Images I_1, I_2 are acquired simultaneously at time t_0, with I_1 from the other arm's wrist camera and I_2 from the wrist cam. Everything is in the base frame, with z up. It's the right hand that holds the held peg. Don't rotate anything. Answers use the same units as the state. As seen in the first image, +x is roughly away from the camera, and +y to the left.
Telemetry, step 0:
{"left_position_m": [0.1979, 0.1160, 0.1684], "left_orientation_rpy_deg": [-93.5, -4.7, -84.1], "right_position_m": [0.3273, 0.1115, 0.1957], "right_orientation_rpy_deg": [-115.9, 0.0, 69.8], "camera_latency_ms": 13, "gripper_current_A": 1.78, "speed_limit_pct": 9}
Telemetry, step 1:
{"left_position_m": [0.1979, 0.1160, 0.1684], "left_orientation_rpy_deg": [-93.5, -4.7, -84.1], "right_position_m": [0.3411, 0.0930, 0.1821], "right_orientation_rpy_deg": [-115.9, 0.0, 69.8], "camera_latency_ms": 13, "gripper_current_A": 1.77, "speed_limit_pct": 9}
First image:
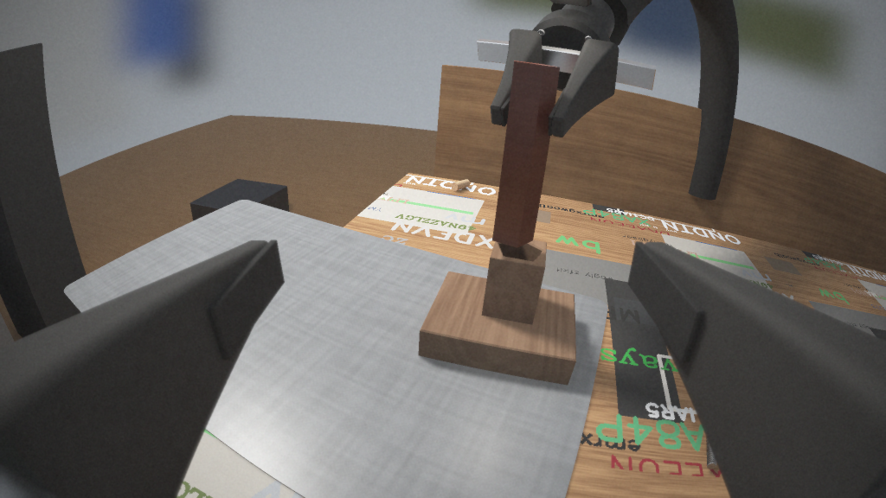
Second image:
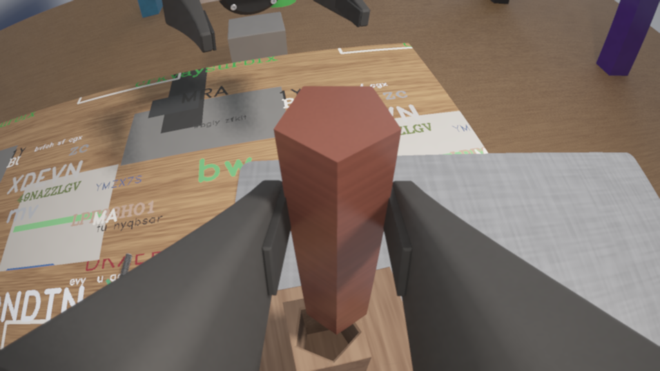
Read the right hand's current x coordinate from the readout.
0.3411
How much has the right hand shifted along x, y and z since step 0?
[0.0138, -0.0185, -0.0136]
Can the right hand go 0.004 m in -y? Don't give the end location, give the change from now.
[0.0000, -0.0040, 0.0000]
